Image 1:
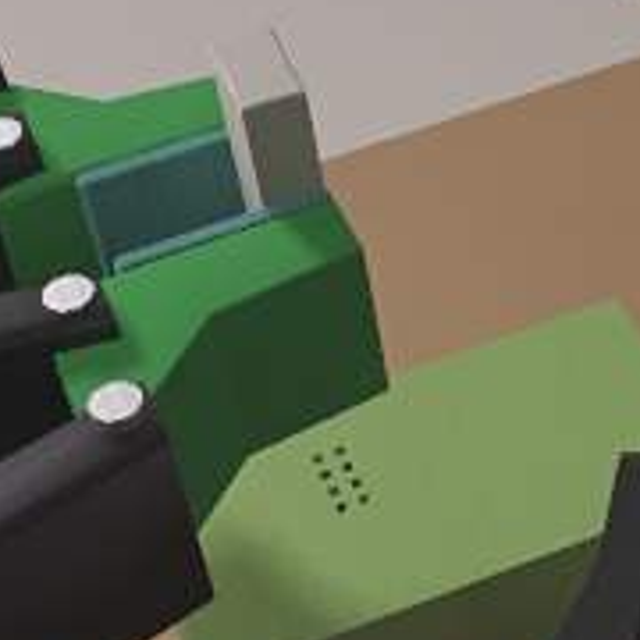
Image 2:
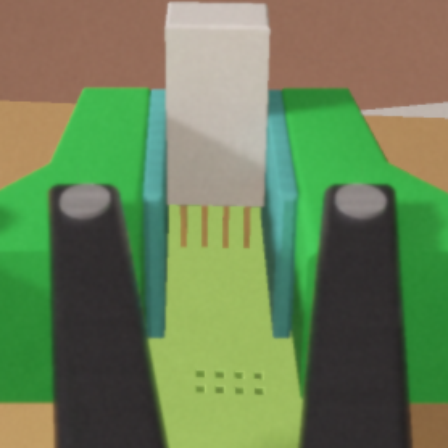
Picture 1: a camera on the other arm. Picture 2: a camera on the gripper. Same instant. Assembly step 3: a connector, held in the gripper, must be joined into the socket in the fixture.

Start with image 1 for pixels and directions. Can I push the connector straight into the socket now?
No. Swing the connector's rear end 2 degrees to the near side, pivoting on its lower end. Shift the connector 3 mm to the near side. Then push it straight in.

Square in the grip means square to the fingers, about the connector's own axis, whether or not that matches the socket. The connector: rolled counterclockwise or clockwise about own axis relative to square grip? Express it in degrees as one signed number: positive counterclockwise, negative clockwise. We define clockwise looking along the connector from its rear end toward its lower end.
-2
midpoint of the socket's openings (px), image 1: (341, 478)
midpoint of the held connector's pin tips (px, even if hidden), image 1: (309, 312)
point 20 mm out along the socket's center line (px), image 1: (314, 349)
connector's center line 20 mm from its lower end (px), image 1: (275, 157)
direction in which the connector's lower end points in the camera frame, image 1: [0.07, 0.68, 0.73]
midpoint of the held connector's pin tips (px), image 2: (215, 238)
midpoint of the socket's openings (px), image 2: (229, 381)
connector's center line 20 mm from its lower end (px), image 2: (216, 96)
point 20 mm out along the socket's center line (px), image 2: (239, 258)
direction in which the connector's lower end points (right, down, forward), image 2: [0.00, 0.92, 0.39]
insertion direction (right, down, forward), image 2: [-0.04, 0.92, 0.39]
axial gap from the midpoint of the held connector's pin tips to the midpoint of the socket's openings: 22 mm
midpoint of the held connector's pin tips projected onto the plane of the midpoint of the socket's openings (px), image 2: (206, 375)
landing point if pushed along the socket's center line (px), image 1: (339, 456)

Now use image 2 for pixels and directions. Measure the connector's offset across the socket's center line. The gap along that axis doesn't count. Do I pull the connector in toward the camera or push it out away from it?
Pull it in toward the camera, 1 mm.

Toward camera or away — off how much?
1 mm away from the camera.
